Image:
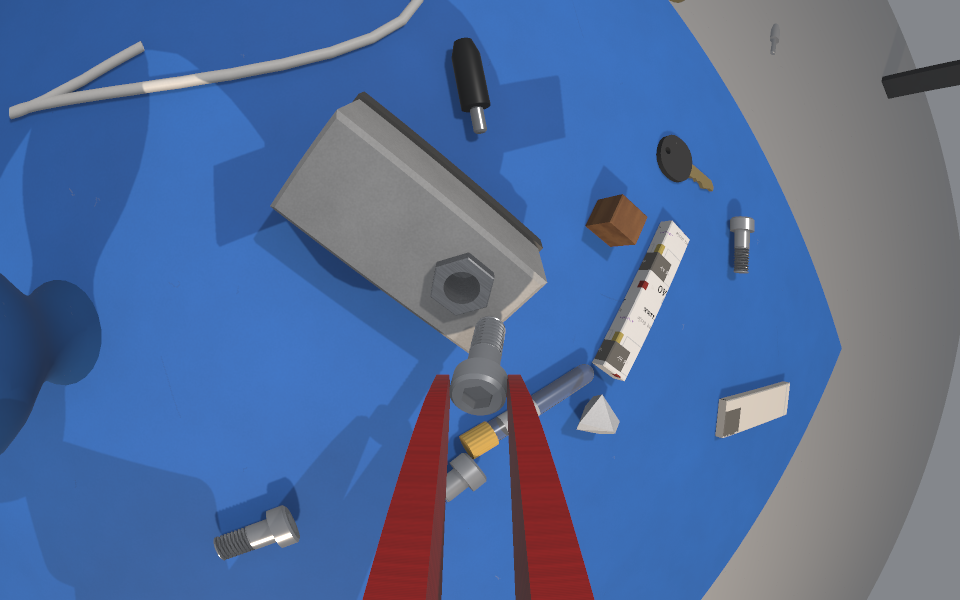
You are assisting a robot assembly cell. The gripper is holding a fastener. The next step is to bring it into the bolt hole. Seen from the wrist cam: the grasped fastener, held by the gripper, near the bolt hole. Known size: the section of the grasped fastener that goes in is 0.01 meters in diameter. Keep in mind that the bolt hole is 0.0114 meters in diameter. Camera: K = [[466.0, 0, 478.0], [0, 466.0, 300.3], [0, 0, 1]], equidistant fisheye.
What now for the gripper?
Swing the fastener's back end 8° right, pivoting on its tip. Move the fastener 9.1 mm left and 14.3 mm closer to the camera. Then guide it straight in.
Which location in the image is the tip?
(490, 328)
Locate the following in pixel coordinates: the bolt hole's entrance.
(461, 288)
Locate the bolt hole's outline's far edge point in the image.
(462, 304)
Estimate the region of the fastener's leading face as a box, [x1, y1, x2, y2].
[475, 315, 505, 340]
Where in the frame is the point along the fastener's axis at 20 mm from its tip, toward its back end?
(482, 367)
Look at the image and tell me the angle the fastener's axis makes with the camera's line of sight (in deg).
35
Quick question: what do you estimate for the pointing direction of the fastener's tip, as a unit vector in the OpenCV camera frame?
[0.13, -0.52, 0.84]
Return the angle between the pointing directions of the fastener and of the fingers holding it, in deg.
8
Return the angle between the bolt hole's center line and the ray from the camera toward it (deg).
29
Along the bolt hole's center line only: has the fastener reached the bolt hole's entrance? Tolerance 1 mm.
yes
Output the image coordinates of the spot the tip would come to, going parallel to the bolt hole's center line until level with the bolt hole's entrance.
(490, 326)
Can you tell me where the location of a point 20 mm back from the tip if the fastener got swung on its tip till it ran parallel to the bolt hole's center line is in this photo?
(492, 367)
